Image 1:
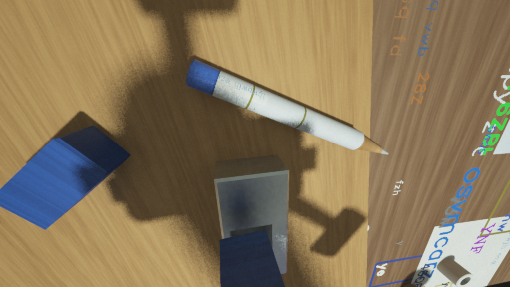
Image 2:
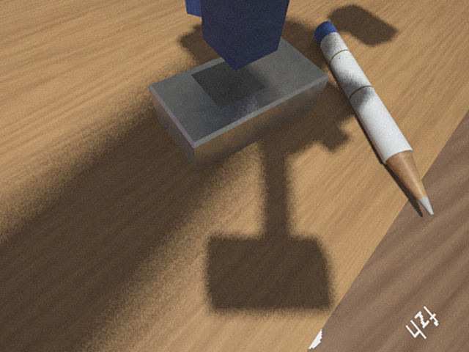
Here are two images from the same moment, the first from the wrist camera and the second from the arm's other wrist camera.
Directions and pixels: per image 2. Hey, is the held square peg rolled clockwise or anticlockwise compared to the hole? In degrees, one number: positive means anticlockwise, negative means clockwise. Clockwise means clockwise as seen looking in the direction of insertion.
2
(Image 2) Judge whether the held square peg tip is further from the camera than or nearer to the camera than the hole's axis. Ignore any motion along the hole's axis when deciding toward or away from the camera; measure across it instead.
Further
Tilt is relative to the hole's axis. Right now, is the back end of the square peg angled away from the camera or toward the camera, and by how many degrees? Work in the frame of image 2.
Toward the camera, 2 degrees
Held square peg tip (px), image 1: (245, 249)
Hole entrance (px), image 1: (252, 244)
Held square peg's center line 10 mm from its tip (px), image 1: (248, 266)
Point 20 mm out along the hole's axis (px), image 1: (257, 274)
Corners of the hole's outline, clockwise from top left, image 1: (229, 231), (272, 224), (272, 255), (233, 262)
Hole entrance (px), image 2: (228, 81)
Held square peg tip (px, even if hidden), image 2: (239, 47)
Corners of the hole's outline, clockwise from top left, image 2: (190, 74), (234, 57), (265, 87), (220, 109)
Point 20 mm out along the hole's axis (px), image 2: (229, 43)
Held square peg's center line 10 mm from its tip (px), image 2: (241, 26)
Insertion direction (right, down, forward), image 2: [-0.06, 0.46, 0.89]
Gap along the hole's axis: 11.7 mm
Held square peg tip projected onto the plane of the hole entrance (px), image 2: (238, 67)
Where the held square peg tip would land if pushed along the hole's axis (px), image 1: (242, 233)
